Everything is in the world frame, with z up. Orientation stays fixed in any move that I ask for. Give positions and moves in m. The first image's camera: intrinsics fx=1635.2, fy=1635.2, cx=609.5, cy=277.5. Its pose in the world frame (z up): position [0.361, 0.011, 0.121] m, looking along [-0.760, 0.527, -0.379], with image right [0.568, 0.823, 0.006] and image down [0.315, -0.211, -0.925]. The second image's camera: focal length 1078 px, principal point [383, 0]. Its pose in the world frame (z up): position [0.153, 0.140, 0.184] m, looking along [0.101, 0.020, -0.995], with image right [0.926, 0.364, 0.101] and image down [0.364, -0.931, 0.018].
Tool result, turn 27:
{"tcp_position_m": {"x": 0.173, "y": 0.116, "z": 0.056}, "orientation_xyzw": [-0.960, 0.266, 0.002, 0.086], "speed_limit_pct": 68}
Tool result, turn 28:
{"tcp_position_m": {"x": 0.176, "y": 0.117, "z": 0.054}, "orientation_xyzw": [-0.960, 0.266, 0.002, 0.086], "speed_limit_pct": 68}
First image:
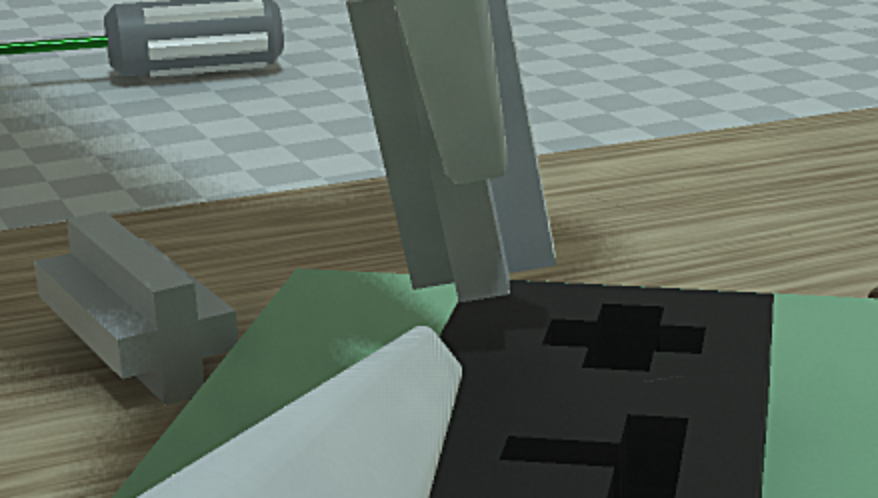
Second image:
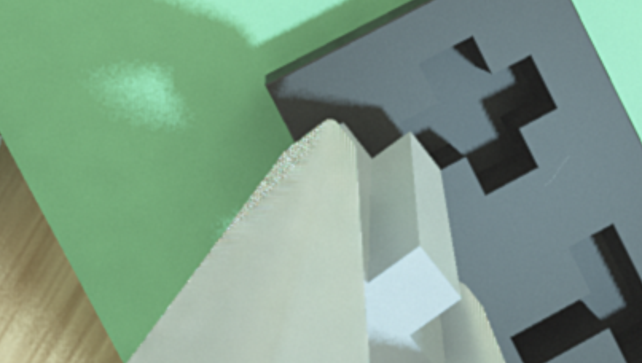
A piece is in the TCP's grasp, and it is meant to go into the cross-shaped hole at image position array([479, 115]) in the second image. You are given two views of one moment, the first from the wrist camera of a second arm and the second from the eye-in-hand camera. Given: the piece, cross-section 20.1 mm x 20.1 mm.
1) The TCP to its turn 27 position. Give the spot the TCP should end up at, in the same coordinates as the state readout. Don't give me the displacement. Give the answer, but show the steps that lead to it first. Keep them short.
Now at {"x": 0.176, "y": 0.117, "z": 0.054}
Move by {"x": -0.003, "y": -0.001, "z": 0.002}
x: 0.176 - 0.003 = 0.173
y: 0.117 - 0.001 = 0.116
z: 0.054 + 0.002 = 0.056
=> {"x": 0.173, "y": 0.116, "z": 0.056}

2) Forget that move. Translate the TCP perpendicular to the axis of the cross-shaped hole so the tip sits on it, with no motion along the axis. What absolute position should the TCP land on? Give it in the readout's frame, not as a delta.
{"x": 0.189, "y": 0.132, "z": 0.054}

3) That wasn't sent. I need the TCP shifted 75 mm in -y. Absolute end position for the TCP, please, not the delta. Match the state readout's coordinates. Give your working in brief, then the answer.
Now at {"x": 0.176, "y": 0.117, "z": 0.054}
Move by {"x": 0.000, "y": -0.075, "z": 0.000}
x: 0.176 + 0.000 = 0.176
y: 0.117 - 0.075 = 0.042
z: 0.054 + 0.000 = 0.054
=> {"x": 0.176, "y": 0.042, "z": 0.054}
